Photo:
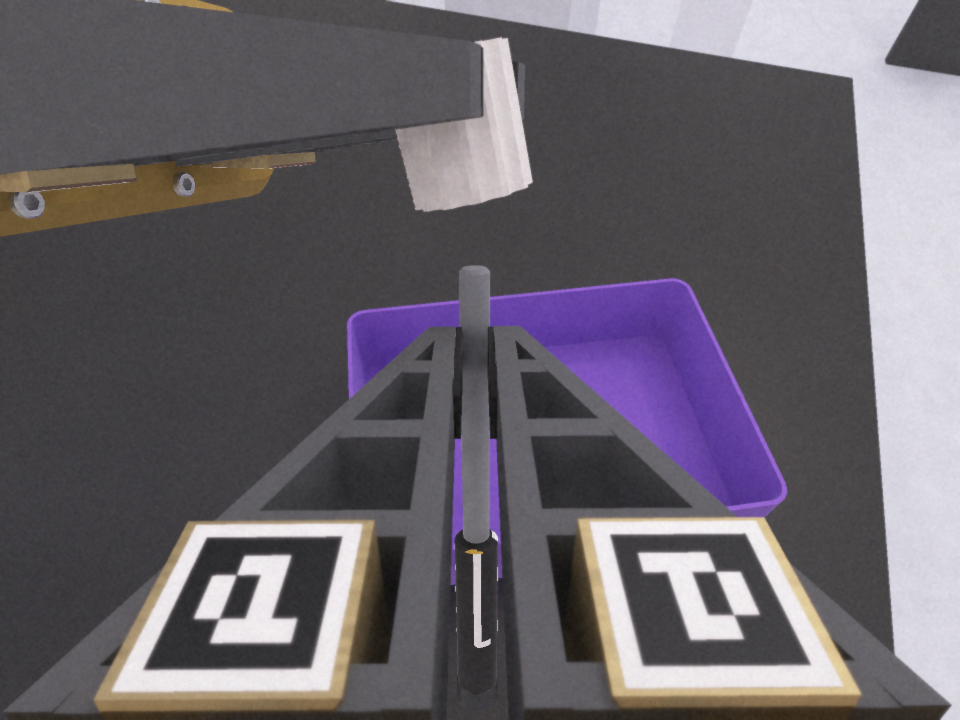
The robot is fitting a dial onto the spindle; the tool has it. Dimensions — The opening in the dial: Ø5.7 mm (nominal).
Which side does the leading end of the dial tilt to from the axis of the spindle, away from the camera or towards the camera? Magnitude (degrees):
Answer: away, 3°

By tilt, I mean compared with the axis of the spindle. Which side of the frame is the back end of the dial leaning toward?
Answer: Left

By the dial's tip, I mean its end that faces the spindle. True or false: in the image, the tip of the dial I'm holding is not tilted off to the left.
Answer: True

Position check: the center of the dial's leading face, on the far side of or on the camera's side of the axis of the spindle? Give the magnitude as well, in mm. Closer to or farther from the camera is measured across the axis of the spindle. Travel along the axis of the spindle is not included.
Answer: camera's side, 5.7 mm

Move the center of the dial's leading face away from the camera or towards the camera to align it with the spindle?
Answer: away
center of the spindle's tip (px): [474, 267]
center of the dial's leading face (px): [473, 194]
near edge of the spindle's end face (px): [474, 270]
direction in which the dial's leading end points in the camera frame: [0.21, 0.89, 0.40]
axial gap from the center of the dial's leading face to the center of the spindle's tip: 12.6 mm
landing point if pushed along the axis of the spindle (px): [474, 275]
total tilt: 12°
